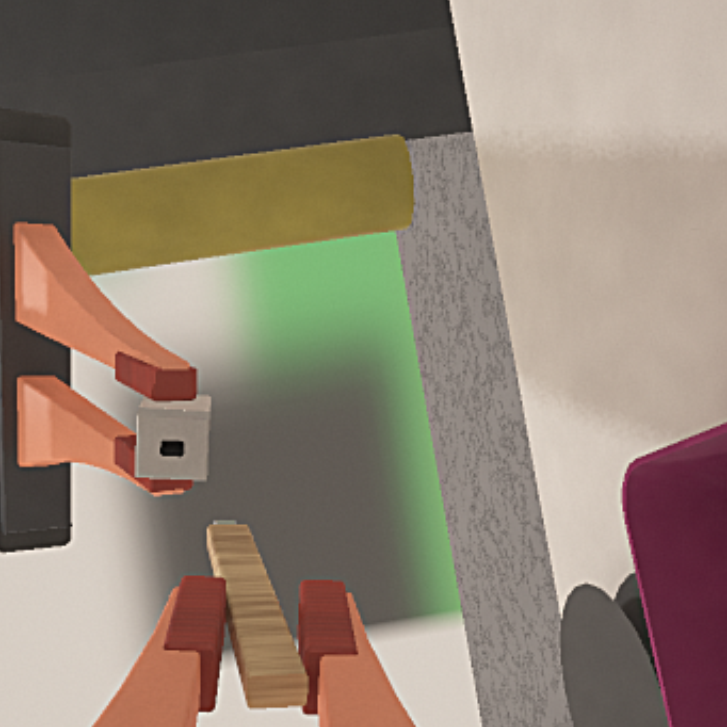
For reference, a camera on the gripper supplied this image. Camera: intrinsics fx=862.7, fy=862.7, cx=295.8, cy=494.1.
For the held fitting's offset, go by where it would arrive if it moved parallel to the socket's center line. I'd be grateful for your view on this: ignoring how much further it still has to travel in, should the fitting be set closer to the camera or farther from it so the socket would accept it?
closer

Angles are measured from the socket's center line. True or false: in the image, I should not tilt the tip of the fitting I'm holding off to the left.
True

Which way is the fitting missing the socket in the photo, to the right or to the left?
It's missing it to the right.

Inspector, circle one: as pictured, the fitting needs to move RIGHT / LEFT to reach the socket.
Left
